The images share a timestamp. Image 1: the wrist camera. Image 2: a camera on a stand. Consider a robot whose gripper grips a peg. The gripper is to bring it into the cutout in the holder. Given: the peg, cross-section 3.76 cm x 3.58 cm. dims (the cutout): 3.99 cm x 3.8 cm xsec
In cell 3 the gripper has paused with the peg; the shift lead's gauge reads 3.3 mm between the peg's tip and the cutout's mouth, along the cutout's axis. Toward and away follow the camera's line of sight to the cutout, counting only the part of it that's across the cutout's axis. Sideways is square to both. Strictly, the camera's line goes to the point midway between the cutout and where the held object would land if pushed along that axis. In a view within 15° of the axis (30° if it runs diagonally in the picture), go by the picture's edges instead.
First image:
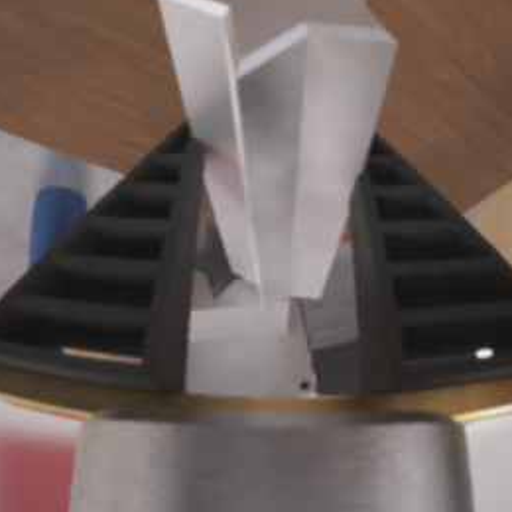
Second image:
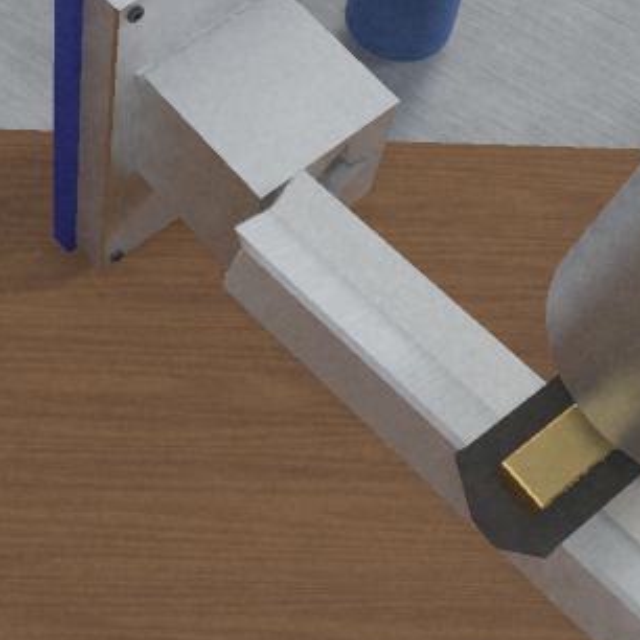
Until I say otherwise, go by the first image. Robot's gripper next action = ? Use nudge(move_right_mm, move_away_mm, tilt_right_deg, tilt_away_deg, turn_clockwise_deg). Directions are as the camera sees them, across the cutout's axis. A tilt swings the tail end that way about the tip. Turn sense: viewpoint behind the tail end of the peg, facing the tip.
nudge(-22.3, 11.1, 1, 6, -8)
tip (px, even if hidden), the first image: [280, 272]
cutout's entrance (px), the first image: [225, 257]
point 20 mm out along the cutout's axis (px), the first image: [220, 235]
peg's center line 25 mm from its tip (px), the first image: [280, 252]
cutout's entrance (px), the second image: [318, 194]
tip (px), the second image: [270, 225]
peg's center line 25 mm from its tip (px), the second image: [339, 288]
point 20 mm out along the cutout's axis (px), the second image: [369, 246]
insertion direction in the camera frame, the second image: [-0.63, -0.68, 0.36]
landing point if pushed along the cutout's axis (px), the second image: [262, 216]
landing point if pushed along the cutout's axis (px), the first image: [279, 275]

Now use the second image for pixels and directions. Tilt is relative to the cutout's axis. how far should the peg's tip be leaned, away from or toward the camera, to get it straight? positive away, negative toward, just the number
-5°

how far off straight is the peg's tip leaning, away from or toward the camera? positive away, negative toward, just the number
+5°
